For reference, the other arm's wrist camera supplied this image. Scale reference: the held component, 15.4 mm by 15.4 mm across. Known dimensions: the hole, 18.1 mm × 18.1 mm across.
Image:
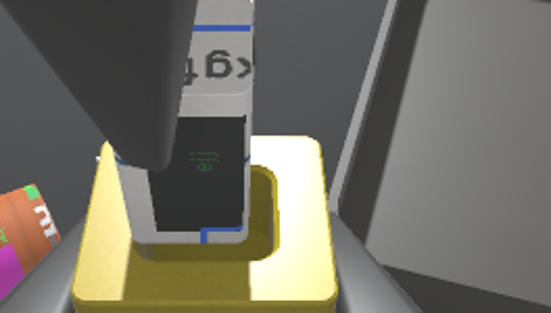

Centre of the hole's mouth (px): [207, 209]
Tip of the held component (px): [191, 196]
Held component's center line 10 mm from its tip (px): [187, 147]
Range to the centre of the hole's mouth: 9.8 cm
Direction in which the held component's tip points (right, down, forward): [-0.01, 0.54, 0.84]
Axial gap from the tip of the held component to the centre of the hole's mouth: 2.0 mm
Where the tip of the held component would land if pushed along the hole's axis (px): [191, 207]

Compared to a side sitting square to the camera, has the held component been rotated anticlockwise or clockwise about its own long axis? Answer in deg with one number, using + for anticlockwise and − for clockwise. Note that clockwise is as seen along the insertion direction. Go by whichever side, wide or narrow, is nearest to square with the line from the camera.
-5.4

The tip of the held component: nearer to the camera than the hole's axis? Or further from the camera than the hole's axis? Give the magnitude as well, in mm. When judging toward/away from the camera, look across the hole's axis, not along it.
0.6 mm further

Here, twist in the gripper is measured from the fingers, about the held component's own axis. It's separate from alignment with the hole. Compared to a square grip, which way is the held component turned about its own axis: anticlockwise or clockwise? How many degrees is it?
17.2° anticlockwise

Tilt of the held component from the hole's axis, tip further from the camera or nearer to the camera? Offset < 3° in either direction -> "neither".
Further
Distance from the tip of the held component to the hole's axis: 2.3 mm
